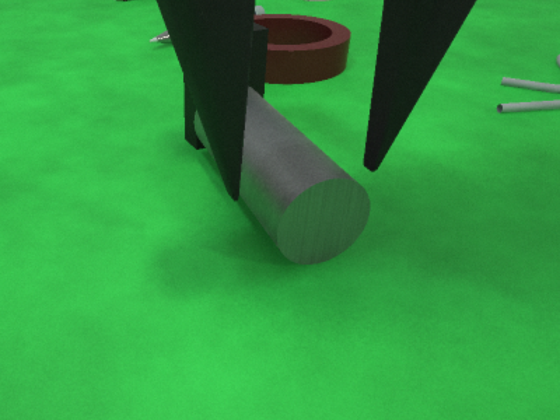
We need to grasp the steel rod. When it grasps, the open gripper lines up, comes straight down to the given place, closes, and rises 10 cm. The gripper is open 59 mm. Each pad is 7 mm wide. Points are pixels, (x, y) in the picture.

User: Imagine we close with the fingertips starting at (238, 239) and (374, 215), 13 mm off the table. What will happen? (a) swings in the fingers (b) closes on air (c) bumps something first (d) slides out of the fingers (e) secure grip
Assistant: a
